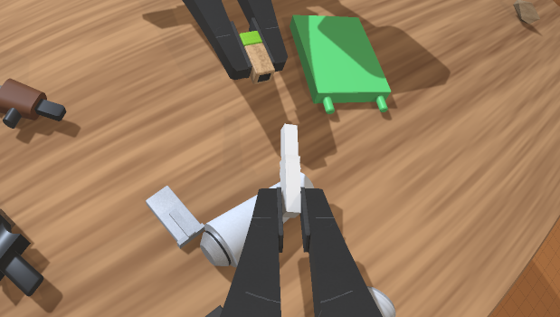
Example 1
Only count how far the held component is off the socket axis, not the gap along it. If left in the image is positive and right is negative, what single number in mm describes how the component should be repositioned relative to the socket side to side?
+1.5 mm

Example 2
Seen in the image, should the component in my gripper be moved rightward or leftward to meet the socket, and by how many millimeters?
Leftward, 1.5 mm

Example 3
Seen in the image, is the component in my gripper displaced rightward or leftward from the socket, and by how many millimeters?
Rightward, 1.5 mm

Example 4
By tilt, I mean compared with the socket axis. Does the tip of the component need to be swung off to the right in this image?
No.

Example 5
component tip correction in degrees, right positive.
-18

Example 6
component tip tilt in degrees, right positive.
18

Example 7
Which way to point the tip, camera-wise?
Toward the camera.

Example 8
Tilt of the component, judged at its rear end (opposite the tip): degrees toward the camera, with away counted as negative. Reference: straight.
10°
